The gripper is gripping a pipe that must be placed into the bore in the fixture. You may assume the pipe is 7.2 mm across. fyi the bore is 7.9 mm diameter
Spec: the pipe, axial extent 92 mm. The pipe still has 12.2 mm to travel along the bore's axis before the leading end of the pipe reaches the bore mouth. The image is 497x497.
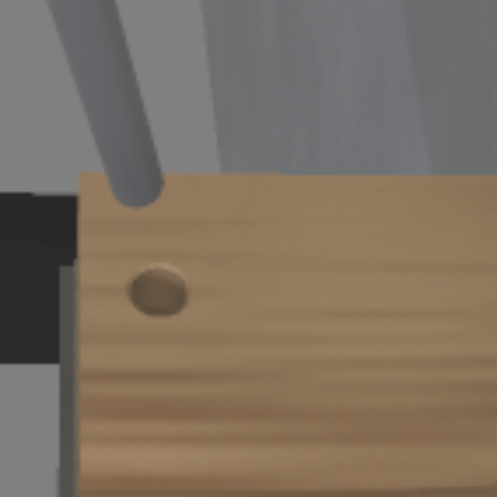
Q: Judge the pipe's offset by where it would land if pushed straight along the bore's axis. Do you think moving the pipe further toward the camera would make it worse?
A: No

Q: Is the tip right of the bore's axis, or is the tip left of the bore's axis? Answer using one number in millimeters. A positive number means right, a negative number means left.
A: -4

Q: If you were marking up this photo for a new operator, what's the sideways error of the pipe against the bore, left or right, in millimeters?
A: Left, 4 mm

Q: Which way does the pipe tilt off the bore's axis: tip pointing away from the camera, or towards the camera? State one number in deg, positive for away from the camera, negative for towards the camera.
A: 13.8

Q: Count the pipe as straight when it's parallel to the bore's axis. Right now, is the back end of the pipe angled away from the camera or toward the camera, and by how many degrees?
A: Toward the camera, 13.8 degrees

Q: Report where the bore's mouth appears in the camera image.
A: x=159, y=289

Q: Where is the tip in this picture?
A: x=137, y=183

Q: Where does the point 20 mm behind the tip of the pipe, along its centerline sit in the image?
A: x=118, y=120

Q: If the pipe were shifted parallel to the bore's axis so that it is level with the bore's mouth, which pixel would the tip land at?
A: x=132, y=234

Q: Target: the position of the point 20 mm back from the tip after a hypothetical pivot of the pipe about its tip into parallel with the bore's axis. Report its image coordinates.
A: x=145, y=89

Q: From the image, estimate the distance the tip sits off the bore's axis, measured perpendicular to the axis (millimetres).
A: 10
